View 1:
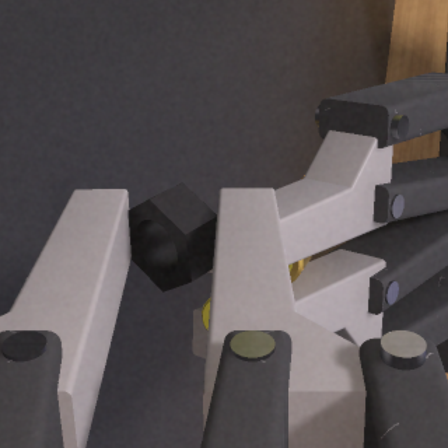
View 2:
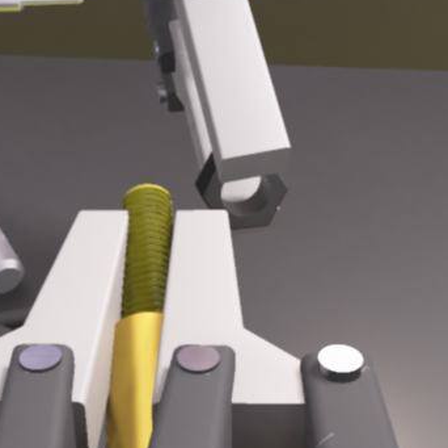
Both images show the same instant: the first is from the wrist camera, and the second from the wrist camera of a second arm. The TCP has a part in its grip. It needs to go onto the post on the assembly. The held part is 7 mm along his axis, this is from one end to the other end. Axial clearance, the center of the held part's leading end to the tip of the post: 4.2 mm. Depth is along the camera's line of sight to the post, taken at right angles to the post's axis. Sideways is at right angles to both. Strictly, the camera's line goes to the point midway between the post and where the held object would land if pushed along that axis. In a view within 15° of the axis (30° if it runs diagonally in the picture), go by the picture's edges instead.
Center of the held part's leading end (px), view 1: (189, 227)
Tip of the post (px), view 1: (224, 319)
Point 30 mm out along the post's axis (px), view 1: (144, 422)
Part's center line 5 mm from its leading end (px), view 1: (165, 241)
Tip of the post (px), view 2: (147, 201)
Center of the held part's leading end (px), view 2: (246, 193)
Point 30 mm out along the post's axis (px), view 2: (145, 84)
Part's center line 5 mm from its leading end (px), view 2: (239, 182)
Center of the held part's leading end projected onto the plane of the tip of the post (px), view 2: (248, 211)
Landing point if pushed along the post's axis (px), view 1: (200, 218)
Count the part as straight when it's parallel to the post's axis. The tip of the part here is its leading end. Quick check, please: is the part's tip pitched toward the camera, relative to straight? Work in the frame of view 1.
Yes
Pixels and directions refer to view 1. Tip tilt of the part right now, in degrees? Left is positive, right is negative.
-12°
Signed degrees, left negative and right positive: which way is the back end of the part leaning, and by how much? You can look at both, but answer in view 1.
-12°
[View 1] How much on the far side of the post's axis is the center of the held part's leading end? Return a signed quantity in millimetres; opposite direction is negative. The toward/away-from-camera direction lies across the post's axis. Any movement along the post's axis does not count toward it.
-10
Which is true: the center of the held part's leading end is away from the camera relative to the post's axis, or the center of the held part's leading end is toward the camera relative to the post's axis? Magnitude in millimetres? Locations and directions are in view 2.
Away, 4 mm
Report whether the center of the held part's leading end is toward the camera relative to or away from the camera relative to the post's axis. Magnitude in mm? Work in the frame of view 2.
Away, 4 mm
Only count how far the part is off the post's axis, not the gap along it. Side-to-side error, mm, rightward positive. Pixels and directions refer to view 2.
16 mm
